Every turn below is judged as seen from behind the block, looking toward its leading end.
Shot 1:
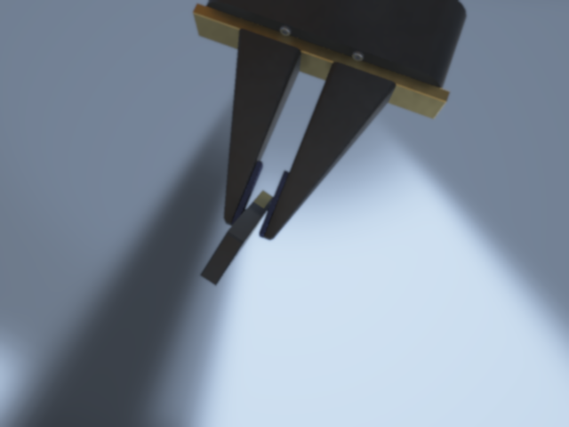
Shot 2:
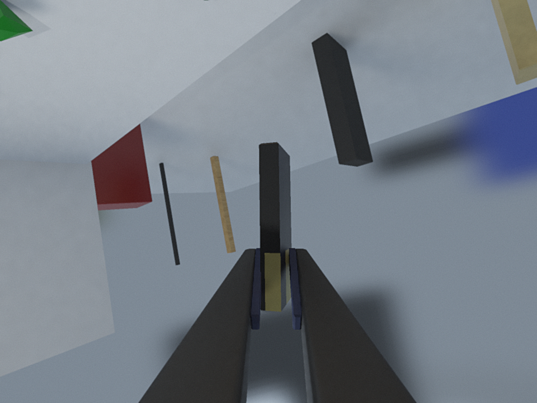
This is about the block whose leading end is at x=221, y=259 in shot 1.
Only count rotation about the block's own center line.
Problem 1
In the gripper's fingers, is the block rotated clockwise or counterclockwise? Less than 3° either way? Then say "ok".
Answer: counterclockwise

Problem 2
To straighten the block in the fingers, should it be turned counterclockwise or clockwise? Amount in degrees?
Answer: clockwise, 14°
